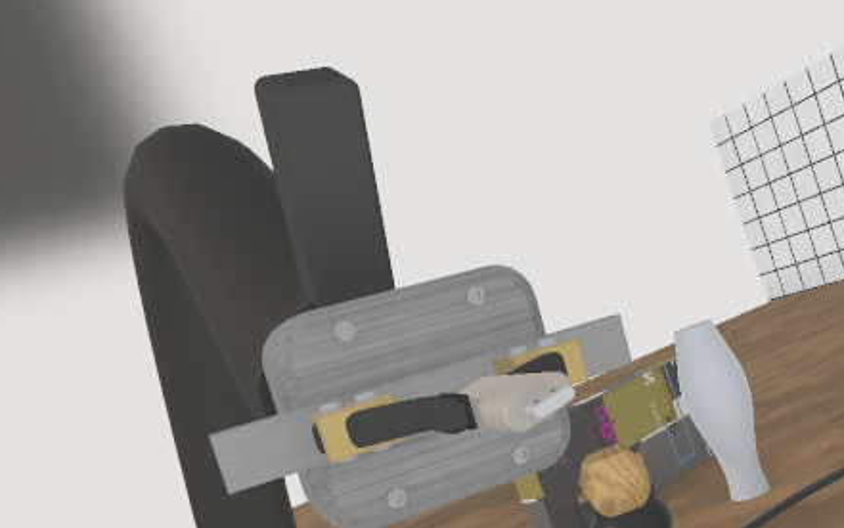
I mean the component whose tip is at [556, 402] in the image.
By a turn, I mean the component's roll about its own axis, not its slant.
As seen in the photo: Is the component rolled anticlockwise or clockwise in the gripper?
anticlockwise
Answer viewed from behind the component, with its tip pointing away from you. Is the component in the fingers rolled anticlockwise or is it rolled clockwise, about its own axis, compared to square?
clockwise
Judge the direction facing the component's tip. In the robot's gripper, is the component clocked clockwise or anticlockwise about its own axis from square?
anticlockwise
